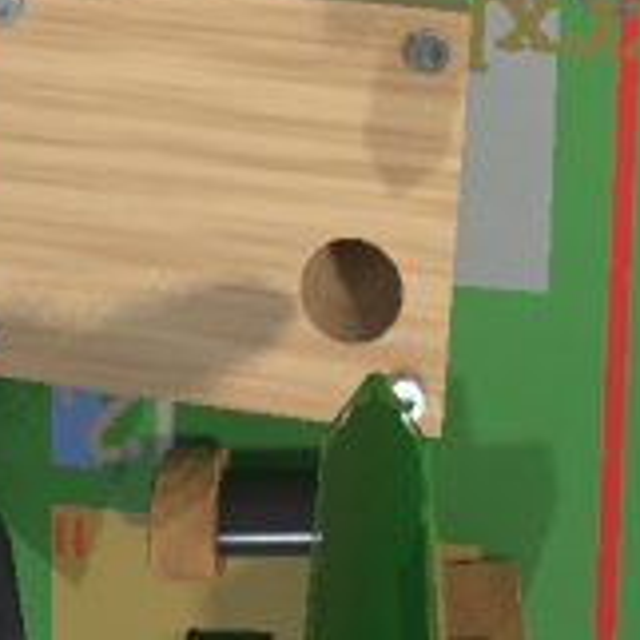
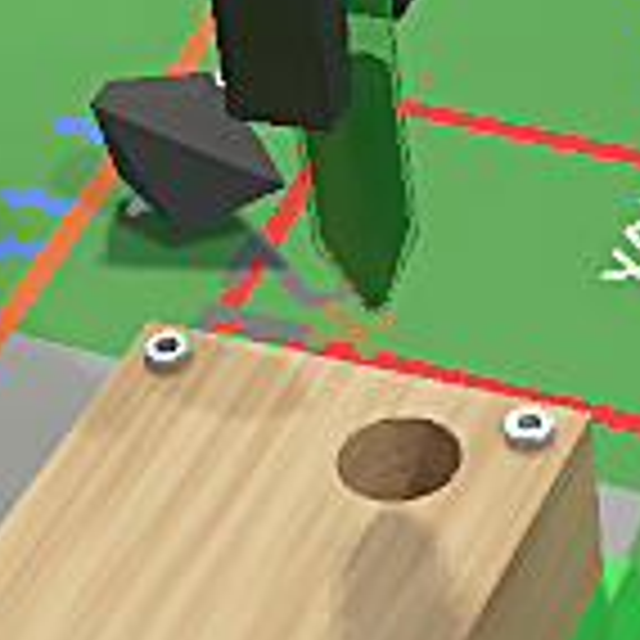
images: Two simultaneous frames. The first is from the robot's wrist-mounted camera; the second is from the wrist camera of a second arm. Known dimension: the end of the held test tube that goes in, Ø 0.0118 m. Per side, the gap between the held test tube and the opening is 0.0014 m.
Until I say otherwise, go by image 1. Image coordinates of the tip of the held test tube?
(376, 383)
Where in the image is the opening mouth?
(351, 291)
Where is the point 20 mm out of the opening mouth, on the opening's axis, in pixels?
(344, 402)
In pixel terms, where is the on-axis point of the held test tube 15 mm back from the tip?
(374, 495)
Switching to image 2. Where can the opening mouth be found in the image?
(399, 458)
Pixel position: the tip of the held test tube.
(375, 306)
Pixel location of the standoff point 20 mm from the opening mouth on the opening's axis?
(380, 328)
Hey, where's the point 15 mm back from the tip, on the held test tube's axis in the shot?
(360, 202)
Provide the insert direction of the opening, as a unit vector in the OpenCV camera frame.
[0.17, 0.73, 0.66]
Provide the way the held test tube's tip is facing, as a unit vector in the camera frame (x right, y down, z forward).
[0.17, 0.73, 0.66]
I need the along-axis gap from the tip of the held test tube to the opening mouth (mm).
20
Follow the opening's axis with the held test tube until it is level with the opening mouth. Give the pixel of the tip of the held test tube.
(393, 433)
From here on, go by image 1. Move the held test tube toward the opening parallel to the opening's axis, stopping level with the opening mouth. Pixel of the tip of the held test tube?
(379, 277)
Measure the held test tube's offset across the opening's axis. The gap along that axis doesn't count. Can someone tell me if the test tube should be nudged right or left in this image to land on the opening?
It should be nudged left.
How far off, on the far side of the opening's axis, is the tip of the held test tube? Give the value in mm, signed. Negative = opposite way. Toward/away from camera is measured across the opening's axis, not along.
-2
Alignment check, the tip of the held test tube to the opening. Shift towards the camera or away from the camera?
away
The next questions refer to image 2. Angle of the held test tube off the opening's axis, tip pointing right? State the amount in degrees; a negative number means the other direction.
0
